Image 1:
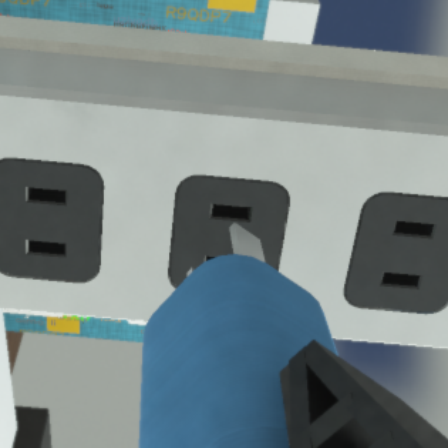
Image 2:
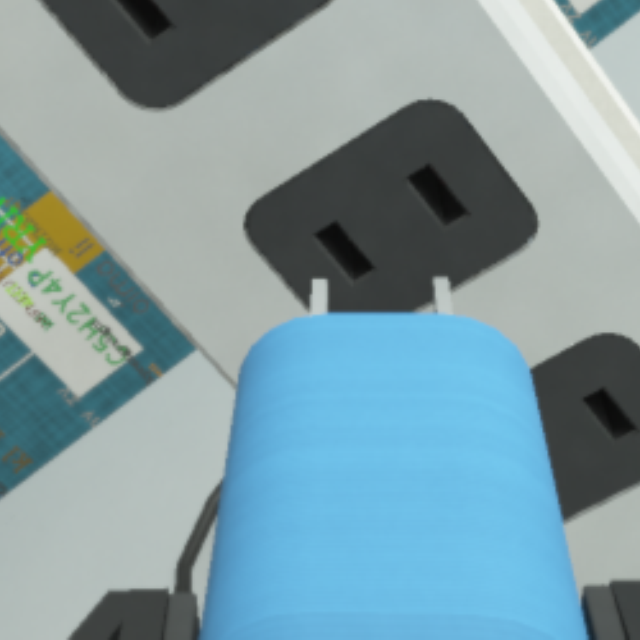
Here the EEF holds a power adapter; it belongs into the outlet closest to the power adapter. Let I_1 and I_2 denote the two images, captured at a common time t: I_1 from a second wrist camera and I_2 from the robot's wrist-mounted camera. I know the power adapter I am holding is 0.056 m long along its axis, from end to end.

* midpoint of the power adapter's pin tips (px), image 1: (222, 255)
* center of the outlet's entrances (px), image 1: (227, 239)
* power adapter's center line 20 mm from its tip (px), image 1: (233, 327)
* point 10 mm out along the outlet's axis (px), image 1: (229, 269)
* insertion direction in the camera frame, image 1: [0.03, -0.38, 0.92]
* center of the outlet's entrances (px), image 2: (390, 226)
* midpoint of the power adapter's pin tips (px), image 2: (380, 302)
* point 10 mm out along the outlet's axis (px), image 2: (396, 277)
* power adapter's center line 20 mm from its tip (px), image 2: (384, 426)
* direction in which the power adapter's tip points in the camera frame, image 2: [0.07, -0.35, 0.94]
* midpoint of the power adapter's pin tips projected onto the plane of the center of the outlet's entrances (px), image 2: (375, 249)
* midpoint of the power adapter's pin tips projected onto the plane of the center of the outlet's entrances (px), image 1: (221, 225)
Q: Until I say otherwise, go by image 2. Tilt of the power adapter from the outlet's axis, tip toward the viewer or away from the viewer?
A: away
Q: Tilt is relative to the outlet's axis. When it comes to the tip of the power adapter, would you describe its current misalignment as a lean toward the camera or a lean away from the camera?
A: Away
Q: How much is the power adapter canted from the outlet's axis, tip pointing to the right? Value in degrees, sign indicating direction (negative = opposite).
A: +2
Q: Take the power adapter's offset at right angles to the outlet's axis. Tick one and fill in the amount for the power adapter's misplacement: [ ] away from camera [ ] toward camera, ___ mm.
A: Away from camera, 2.8 mm
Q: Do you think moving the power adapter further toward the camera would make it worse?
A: No
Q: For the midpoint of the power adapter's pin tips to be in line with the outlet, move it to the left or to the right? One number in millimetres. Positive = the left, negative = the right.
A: -2.0
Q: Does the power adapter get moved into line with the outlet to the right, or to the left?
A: right
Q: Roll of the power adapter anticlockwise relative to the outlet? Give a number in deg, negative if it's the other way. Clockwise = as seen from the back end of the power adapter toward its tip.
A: -34
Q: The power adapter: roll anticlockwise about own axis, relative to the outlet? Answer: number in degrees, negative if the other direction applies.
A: -34
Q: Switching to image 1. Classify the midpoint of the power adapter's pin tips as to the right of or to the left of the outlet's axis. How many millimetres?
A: left, 1.0 mm
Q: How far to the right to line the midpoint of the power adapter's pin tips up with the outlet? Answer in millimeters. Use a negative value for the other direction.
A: +1.0
